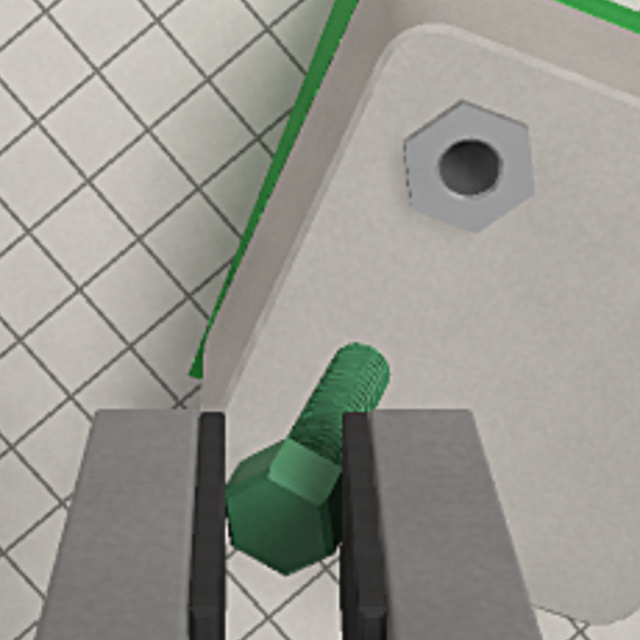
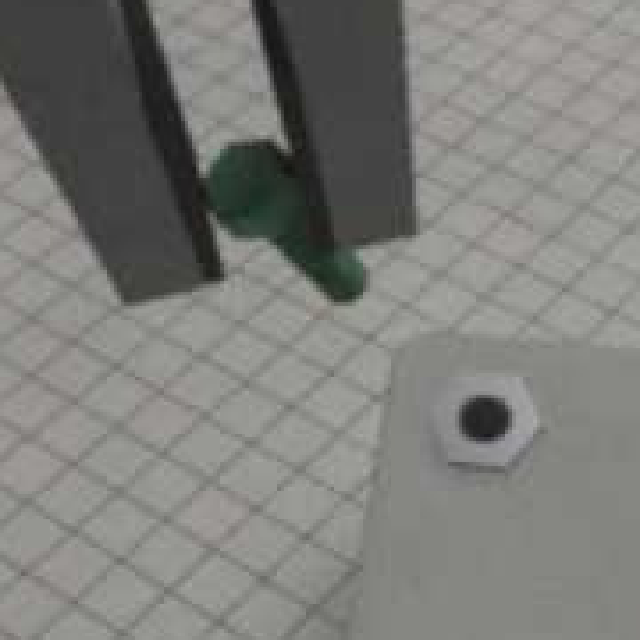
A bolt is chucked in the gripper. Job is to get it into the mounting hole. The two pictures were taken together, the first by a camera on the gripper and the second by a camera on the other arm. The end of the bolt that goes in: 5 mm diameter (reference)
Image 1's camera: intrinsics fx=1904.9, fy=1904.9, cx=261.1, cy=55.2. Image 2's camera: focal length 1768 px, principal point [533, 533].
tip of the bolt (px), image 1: [361, 368]
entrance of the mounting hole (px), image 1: [469, 169]
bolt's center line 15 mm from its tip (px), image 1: [306, 470]
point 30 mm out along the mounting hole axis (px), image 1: [506, 318]
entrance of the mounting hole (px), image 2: [484, 418]
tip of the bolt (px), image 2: [347, 283]
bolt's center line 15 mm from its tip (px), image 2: [278, 214]
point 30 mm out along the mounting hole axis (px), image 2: [470, 284]
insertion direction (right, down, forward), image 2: [0.03, 0.41, 0.91]
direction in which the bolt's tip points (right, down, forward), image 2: [0.33, 0.29, 0.90]
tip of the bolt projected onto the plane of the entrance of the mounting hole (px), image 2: [385, 449]
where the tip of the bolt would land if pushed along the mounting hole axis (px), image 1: [343, 176]

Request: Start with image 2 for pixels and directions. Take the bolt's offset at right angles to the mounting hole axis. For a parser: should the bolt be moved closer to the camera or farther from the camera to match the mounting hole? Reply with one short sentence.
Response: It should be moved farther from the camera.

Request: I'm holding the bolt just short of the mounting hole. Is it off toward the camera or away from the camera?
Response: It's off toward the camera.

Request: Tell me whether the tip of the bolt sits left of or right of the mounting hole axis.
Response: left

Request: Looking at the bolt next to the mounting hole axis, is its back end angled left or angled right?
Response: left

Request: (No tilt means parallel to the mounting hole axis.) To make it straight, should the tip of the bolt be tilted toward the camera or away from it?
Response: The tip should be tilted 3° toward the camera.

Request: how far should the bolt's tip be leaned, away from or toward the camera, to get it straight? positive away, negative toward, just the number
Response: -3°
